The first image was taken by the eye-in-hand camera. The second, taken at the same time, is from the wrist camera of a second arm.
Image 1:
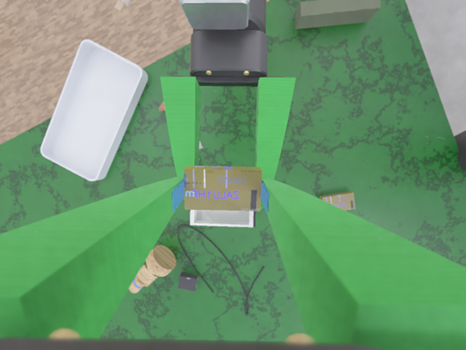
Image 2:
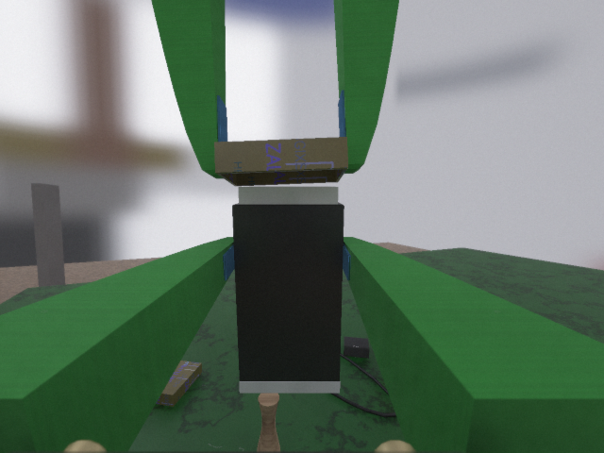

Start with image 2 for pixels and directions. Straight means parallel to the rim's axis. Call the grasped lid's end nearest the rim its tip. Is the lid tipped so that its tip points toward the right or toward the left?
Its tip points toward the right.
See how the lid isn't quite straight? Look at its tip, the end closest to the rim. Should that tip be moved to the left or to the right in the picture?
Left
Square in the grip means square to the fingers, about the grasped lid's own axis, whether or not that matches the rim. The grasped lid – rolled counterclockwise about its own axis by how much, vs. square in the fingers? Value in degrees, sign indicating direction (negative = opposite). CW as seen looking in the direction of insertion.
0
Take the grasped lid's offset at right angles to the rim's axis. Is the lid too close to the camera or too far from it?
Too close
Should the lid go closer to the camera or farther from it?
Farther
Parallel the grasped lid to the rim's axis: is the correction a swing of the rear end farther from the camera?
no
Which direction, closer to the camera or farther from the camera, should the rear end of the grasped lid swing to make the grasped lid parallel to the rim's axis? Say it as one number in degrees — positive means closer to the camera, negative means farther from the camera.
11
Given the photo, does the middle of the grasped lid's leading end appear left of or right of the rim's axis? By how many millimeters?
left, 2.5 mm
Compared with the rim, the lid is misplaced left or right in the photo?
Left
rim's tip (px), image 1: (221, 210)
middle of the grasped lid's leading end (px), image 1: (223, 185)
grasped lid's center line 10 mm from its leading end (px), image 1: (222, 189)
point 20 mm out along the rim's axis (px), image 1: (219, 216)
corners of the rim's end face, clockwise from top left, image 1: (190, 193), (253, 195), (252, 227), (190, 224)
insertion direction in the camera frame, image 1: [0.04, -0.04, 1.00]
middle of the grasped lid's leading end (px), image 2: (284, 178)
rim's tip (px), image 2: (289, 186)
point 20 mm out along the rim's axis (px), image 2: (289, 148)
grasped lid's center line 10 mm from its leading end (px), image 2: (283, 157)
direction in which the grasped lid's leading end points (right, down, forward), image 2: [0.04, 1.00, -0.03]
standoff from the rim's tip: 3.9 mm
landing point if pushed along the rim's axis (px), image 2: (284, 186)
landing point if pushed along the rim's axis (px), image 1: (224, 185)
